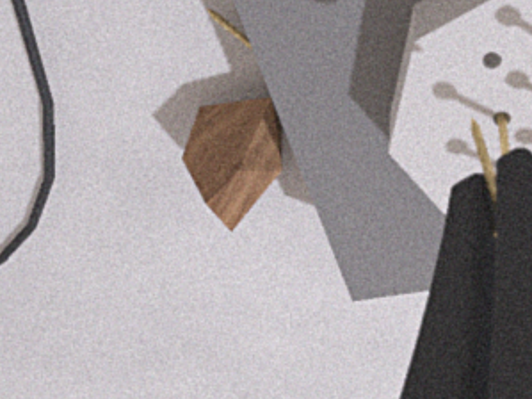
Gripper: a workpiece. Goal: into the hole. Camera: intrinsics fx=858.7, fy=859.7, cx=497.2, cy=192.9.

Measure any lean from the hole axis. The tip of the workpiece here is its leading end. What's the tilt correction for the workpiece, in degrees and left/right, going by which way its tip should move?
9° right

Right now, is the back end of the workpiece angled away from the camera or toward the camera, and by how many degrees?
Away from the camera, 6 degrees

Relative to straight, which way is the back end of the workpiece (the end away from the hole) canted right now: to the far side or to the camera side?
Far side

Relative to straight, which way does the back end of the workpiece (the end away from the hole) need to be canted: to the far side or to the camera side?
Camera side

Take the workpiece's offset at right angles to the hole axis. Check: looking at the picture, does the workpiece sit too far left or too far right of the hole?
Too far left

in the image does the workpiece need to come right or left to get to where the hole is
right

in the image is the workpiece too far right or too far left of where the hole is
too far left

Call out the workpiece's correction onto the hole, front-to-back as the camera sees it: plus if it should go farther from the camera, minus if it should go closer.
-3 mm

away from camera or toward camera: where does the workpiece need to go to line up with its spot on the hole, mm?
toward camera, 3 mm

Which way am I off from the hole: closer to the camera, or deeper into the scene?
Deeper into the scene.
